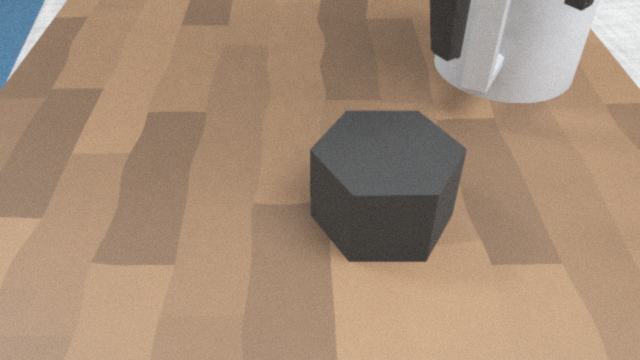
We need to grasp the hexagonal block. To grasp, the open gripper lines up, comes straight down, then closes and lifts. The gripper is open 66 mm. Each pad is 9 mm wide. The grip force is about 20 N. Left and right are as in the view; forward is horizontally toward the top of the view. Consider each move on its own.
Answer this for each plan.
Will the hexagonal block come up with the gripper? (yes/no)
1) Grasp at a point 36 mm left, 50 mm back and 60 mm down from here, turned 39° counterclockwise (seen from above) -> no
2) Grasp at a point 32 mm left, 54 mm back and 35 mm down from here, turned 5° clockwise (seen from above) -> no
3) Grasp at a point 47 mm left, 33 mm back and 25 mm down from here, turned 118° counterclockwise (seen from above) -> no
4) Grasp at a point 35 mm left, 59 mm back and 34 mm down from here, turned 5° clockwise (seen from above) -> no
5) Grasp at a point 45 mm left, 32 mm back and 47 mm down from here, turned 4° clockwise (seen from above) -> yes
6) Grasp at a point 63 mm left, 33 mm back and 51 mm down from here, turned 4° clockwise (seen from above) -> no
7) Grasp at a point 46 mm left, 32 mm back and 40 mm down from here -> yes
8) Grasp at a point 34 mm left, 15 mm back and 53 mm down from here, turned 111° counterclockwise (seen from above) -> no
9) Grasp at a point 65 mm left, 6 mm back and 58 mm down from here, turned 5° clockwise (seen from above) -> no
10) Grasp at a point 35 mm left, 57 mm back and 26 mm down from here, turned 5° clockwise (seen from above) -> no
